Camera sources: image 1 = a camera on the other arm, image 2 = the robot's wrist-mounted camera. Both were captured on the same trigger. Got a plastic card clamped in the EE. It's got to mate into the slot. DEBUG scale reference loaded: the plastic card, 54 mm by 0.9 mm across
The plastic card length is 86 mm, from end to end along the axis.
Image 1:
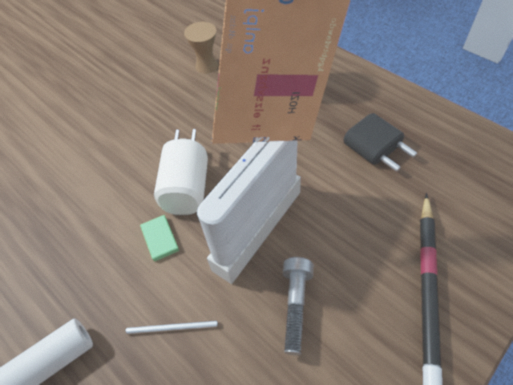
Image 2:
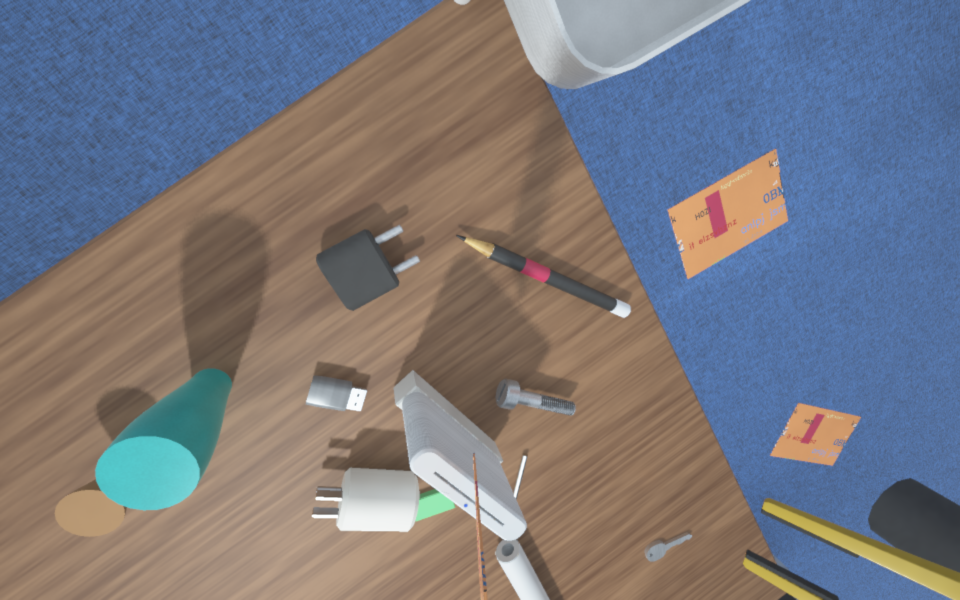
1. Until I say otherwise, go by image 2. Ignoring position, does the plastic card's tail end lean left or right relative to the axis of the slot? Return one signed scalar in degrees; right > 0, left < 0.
-7
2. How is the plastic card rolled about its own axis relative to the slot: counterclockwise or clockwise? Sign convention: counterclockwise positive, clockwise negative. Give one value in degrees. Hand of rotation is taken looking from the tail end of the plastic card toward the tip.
-40
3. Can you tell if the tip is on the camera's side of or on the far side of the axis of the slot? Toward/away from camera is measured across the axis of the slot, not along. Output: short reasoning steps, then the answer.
Image 2: tip at (476, 509), slot at (471, 500)
Image 1: tip at (262, 141), slot at (249, 163)
Let g be the gap along the axis, d the offset away from image 2's camera, and s the offset to the right in image 2
s ≈ 1.2 mm
In image 2 it looks 4.5 mm out along the axis: 0.71 g + 0.7 d = 4.5
In image 1 it looks 8.1 mm across the axis (right is positive): -0.93 d + 0.38 s = 8.1
Solving: g = 14.4 mm, d = -8.2 mm
Final answer: camera's side
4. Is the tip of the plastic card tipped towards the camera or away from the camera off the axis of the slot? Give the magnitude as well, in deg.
away, 18 degrees
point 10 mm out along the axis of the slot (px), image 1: (248, 151)
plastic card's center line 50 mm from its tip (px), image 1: (280, 49)
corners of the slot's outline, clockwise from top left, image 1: (274, 132), (276, 133), (221, 197), (219, 196)
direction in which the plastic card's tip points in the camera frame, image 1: [-0.15, 0.74, 0.65]
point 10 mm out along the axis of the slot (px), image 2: (475, 515)
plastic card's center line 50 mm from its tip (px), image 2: (482, 589)
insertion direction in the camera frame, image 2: [-0.25, -0.30, 0.92]
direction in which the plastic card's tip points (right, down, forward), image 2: [-0.05, -0.05, 1.00]
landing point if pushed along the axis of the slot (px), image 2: (469, 487)
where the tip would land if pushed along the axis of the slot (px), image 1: (263, 158)
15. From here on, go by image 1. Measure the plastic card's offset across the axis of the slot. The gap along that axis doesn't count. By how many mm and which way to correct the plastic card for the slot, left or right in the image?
8.1 mm left
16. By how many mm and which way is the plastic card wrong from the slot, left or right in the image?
8.1 mm right
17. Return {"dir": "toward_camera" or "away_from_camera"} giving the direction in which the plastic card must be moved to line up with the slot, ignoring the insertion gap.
{"dir": "toward_camera"}
